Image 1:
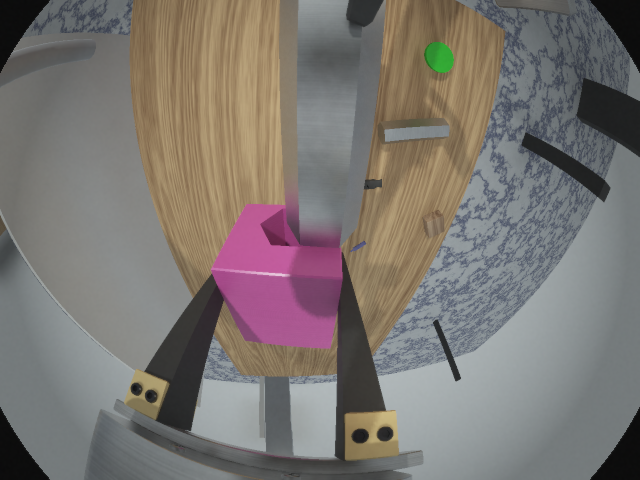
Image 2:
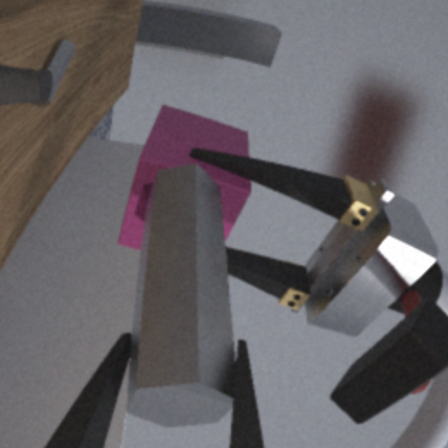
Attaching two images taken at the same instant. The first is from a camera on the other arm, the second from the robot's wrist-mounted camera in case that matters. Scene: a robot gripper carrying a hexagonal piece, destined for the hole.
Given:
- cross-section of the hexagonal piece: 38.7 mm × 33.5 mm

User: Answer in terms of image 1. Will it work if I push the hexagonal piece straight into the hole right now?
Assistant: No. Tilt the hexagonal piece's rear end 5 degrees to the far side, pivoting on its tip. Move the hexagonal piece 15 mm left and 5 mm to the far side. Then guide it straight in.
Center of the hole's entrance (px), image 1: (295, 225)
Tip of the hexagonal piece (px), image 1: (321, 225)
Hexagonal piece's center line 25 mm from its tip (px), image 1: (323, 185)
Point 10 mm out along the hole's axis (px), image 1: (294, 210)
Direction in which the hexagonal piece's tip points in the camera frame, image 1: [-0.03, 0.72, 0.69]
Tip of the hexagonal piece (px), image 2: (183, 193)
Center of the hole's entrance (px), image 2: (169, 208)
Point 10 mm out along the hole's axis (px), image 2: (167, 219)
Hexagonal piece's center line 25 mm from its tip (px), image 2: (182, 223)
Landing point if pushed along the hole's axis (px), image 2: (184, 188)
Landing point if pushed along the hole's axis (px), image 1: (321, 231)
